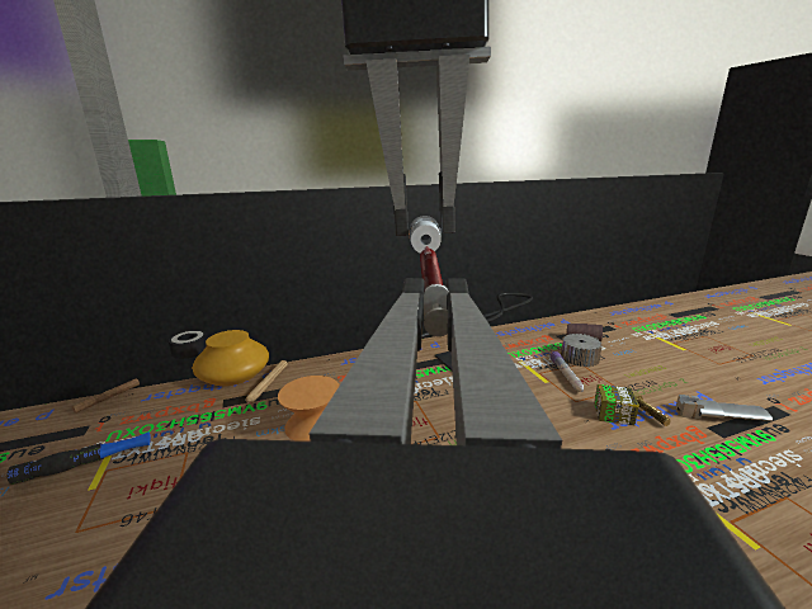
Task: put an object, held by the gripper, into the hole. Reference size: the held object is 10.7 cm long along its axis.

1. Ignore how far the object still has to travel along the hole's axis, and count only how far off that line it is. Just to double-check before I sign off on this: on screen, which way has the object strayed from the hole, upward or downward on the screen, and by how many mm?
Downward, 1.4 mm
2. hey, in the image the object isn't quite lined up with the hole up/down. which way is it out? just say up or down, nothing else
down
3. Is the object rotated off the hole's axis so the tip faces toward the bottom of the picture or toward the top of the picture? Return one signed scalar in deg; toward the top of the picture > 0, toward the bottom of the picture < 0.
0
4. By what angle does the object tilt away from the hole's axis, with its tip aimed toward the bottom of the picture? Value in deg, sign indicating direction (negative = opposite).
0
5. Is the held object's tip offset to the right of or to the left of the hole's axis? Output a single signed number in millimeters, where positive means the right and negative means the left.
-0.2
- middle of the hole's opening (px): (426, 239)
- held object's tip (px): (426, 248)
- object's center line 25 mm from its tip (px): (428, 260)
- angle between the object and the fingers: 4°
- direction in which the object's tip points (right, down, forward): [-0.01, -0.38, 0.92]
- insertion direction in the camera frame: [-0.01, -0.39, 0.92]
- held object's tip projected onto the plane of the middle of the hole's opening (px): (425, 241)
